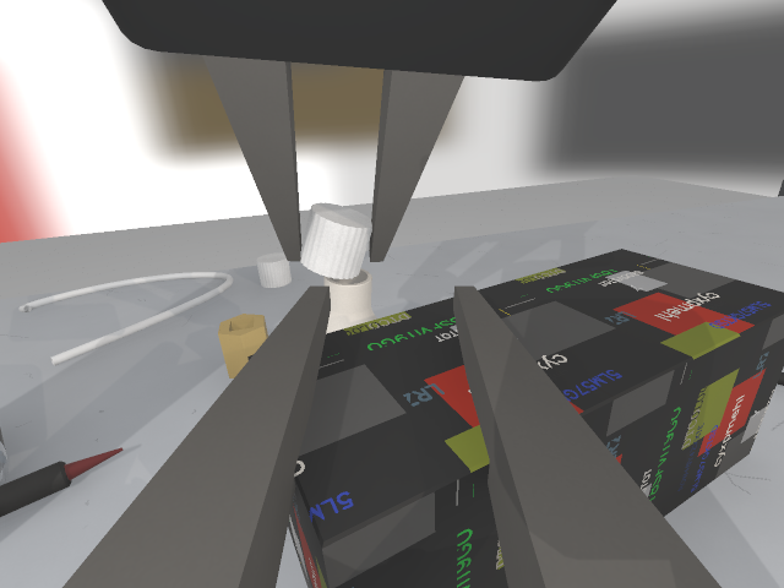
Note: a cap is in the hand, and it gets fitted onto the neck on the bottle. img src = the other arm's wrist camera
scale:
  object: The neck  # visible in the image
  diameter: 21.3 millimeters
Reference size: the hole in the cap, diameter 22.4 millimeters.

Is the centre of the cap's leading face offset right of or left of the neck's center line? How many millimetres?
left, 8.1 mm
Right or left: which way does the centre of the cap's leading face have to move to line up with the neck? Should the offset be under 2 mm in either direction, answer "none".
right
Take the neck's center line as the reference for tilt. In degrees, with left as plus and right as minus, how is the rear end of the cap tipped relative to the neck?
-14°
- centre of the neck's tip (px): [348, 275]
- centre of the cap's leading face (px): [329, 264]
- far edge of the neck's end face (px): [348, 266]
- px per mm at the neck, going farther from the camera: 0.9
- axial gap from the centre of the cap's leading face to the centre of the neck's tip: 5.2 mm
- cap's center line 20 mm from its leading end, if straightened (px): [329, 219]
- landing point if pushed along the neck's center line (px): [329, 275]
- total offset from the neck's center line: 8.1 mm
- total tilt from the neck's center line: 14°
